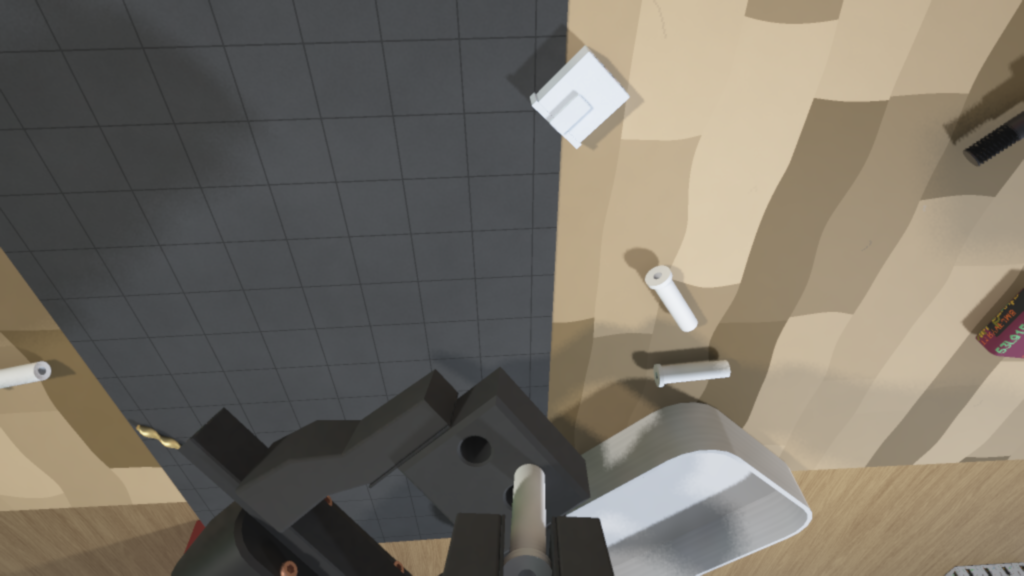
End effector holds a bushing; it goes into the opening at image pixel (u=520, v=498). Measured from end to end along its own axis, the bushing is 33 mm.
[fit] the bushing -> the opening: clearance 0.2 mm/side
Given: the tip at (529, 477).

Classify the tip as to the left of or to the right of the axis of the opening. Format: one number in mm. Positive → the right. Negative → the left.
2.2

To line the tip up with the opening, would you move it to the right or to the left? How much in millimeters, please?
2.2 mm left

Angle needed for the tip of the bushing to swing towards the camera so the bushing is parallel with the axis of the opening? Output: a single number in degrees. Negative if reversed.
1

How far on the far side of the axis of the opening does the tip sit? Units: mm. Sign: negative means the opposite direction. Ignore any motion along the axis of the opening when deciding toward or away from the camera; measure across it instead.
-6.8

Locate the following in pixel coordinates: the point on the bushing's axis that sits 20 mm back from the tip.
(528, 530)

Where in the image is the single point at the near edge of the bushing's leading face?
(529, 464)

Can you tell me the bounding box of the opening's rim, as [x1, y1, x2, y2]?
[505, 484, 536, 511]

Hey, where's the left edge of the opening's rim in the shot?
(505, 497)

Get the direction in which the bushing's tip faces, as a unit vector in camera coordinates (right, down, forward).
[0.04, -0.27, 0.96]

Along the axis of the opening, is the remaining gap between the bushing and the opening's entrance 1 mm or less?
yes

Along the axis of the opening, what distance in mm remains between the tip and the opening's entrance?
0.2 mm

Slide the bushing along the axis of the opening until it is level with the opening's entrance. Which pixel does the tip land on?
(529, 476)
